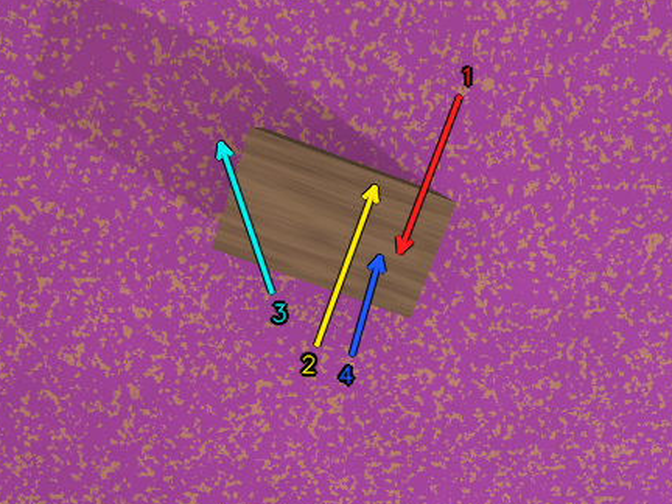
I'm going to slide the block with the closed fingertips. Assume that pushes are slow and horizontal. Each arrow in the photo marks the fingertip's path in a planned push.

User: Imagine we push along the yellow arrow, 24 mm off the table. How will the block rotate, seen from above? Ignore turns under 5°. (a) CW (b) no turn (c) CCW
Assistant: c
